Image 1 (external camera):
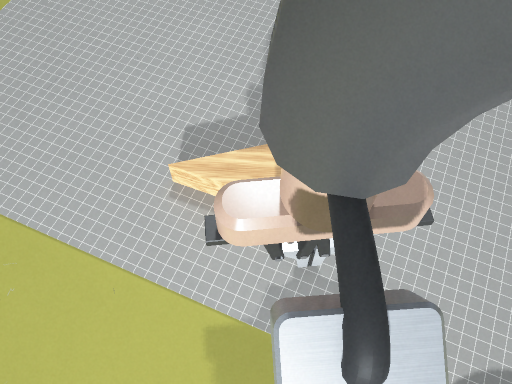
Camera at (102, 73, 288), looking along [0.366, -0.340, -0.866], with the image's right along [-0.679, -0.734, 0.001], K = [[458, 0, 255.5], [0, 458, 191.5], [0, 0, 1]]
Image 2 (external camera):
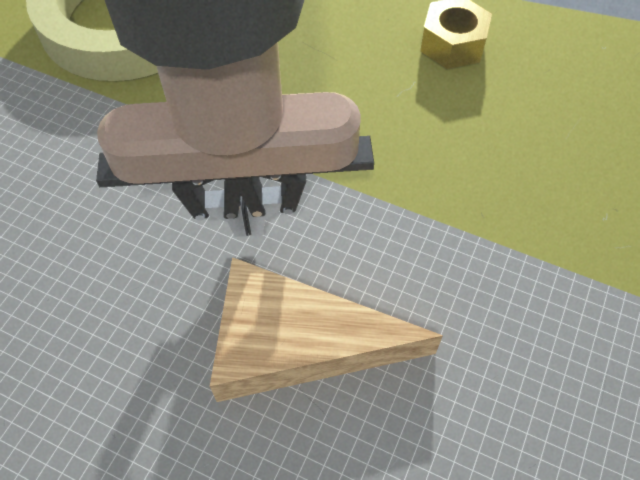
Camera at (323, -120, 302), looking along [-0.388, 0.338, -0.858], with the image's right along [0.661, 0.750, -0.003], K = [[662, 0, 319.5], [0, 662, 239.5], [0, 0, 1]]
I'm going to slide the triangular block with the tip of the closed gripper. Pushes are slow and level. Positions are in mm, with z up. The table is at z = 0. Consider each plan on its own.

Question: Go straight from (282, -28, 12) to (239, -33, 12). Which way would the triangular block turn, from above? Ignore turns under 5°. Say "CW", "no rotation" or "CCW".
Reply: CCW

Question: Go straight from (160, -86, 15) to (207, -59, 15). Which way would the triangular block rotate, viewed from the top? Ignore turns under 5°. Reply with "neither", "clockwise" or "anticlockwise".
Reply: neither

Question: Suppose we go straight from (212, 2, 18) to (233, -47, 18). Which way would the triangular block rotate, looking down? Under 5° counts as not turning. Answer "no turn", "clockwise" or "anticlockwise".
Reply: clockwise

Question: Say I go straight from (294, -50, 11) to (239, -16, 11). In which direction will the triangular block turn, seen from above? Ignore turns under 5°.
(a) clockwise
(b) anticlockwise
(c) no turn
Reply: b

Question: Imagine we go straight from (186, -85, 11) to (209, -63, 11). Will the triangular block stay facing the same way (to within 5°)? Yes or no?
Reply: Yes

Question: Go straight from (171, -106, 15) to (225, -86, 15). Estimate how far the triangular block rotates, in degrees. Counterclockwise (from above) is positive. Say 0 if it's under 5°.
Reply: 23

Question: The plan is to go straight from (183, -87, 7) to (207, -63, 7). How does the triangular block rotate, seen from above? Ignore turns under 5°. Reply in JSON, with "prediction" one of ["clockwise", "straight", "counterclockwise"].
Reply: {"prediction": "straight"}
